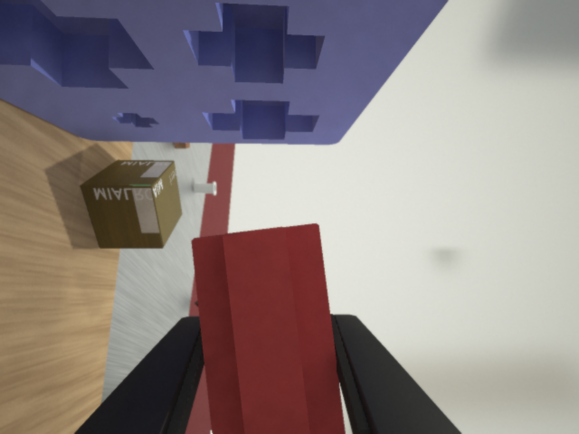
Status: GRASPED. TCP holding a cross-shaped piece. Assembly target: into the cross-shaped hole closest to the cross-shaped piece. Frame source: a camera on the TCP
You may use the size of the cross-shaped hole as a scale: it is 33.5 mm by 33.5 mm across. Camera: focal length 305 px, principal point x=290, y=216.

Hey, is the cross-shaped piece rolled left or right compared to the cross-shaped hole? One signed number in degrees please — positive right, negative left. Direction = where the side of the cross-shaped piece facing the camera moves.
0

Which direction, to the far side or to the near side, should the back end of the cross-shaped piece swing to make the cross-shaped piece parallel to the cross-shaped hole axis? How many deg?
Far side, 1 degree

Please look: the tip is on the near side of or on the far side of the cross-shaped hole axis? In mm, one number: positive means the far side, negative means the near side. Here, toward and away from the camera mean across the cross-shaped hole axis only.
6.0

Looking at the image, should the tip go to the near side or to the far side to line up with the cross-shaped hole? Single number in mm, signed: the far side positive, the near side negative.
-6.0

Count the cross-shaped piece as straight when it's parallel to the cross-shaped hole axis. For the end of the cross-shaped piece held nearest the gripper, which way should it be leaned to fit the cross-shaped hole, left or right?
left

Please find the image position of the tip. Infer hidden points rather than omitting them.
x=257, y=230

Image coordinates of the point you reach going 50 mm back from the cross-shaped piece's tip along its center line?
x=279, y=416

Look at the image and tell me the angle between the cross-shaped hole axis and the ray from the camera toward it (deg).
59 degrees

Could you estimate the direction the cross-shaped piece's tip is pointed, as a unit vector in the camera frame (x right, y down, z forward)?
[-0.12, -0.99, 0.05]

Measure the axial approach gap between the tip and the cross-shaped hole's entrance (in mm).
46.7 mm

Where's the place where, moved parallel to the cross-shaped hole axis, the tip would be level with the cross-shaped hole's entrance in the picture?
x=257, y=64

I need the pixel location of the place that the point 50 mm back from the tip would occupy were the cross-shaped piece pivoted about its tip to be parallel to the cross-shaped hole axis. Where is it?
x=256, y=418
